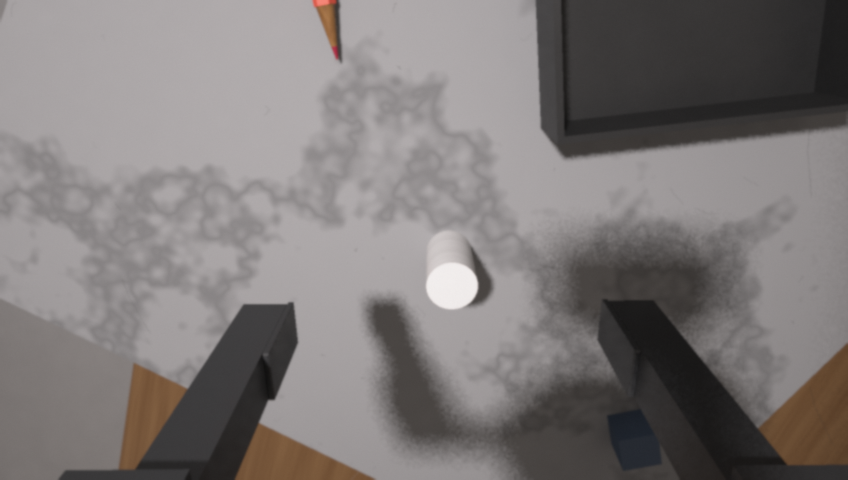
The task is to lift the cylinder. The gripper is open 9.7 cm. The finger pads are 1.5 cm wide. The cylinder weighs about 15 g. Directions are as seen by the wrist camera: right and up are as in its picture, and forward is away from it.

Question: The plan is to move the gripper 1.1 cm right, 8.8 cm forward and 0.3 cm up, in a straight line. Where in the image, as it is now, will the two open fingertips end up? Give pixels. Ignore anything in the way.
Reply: (360, 288) and (563, 286)

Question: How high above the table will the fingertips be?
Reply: 2.8 cm

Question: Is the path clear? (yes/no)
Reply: yes

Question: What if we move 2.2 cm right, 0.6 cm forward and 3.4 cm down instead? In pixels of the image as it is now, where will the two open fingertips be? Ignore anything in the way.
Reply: (367, 420) and (660, 418)

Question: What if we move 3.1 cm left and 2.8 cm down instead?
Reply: (201, 410) and (503, 407)

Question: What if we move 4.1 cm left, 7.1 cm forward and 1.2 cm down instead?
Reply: (242, 325) and (458, 323)

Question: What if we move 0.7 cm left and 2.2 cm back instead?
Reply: (255, 333) and (600, 330)

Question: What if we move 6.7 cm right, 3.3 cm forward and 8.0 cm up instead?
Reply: (491, 98) and (748, 94)

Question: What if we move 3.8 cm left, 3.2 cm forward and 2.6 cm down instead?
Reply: (215, 379) and (471, 377)

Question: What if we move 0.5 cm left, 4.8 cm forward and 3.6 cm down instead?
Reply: (311, 392) and (549, 390)
